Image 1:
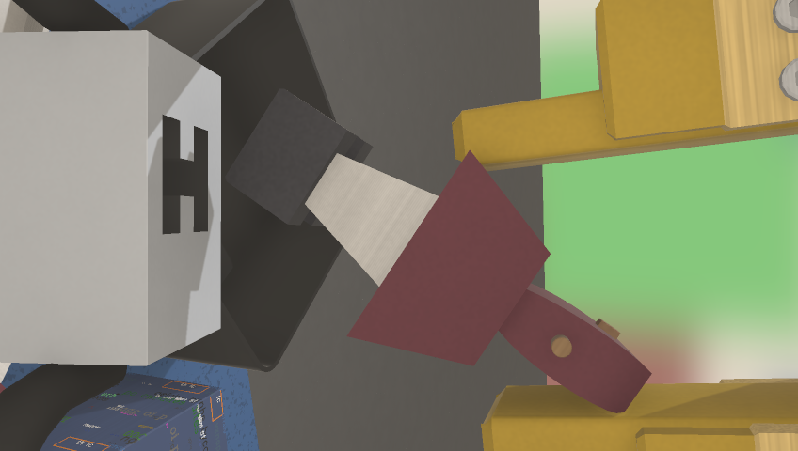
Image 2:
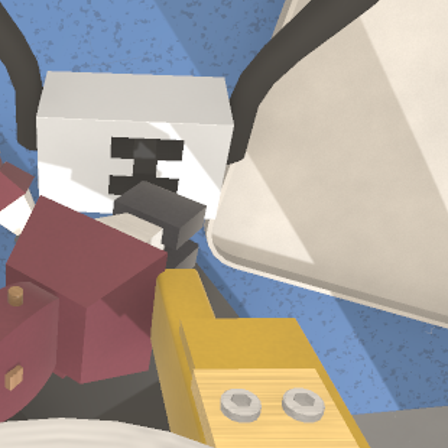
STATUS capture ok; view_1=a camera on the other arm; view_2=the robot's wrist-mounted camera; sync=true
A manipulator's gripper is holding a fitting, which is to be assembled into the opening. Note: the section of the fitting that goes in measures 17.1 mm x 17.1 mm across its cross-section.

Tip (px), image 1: [272, 141]
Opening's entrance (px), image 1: [187, 178]
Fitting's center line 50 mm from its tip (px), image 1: [523, 310]
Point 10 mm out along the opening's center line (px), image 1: [248, 178]
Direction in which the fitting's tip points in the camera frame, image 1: [-0.82, -0.55, 0.17]
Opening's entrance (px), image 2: [144, 168]
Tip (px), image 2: [170, 222]
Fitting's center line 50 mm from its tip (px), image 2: [36, 329]
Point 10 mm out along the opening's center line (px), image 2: [144, 192]
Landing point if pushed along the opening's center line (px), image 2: [169, 192]
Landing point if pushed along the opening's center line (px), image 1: [204, 141]
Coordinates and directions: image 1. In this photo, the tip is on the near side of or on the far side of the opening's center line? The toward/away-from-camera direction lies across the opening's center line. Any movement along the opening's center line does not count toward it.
Far side
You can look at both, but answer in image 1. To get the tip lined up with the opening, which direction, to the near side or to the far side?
Near side
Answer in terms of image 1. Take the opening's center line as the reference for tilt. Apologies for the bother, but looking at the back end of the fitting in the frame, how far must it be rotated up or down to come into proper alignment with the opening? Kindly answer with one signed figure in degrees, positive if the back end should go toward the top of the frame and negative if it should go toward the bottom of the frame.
+32.1°
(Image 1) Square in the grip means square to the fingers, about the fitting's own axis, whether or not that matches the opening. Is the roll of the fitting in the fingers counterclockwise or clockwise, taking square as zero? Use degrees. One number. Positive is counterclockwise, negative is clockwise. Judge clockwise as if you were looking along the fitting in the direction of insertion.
-3.4
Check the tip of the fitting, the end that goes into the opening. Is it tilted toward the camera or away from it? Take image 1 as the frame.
Away from it
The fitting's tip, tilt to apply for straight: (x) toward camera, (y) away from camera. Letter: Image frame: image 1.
x
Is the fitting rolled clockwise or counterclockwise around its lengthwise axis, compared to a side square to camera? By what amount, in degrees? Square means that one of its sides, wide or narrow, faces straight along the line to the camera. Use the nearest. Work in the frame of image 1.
Counterclockwise, 5.1°
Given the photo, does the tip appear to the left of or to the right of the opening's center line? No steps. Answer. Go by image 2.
Right
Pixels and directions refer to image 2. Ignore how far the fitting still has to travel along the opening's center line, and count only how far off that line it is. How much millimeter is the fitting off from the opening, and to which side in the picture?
5.9 mm to the right
